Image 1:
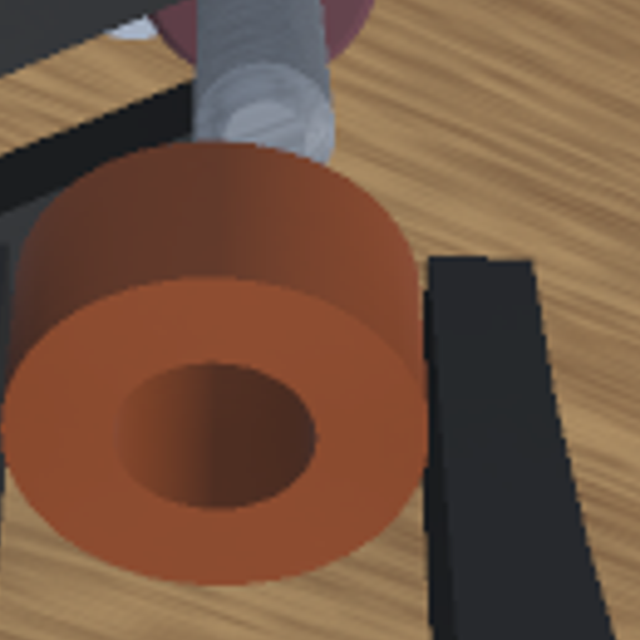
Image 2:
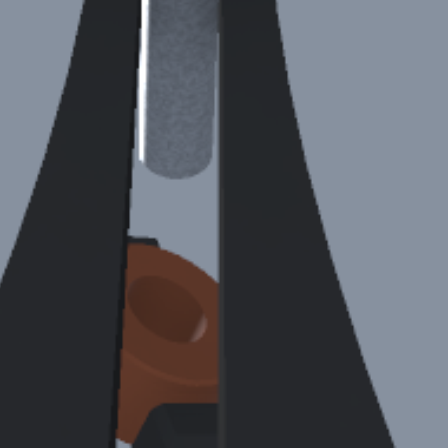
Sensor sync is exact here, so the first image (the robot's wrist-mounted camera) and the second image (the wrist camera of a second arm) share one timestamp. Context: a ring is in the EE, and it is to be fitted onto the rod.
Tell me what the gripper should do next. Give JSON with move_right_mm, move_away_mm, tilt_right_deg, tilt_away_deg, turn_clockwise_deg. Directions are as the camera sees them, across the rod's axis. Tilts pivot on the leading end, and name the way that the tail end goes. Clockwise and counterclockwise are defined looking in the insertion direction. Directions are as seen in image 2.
{"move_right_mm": 0.4, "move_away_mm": 2.3, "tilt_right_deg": 21, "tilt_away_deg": 9, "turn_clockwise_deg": 0}
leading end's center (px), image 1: x=217, y=290
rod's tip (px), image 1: x=264, y=141
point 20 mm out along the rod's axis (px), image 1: x=272, y=319
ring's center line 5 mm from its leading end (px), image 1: x=215, y=387
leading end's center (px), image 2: x=166, y=308
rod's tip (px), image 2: x=175, y=163
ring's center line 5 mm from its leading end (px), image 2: x=145, y=352
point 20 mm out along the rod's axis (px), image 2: x=170, y=334
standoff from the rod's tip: 0.014 m
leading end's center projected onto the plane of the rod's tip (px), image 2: x=170, y=183
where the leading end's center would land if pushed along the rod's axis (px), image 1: x=218, y=167
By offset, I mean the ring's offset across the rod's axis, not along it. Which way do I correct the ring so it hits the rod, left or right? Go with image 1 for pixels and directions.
right
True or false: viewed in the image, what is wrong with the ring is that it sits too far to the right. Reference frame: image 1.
False
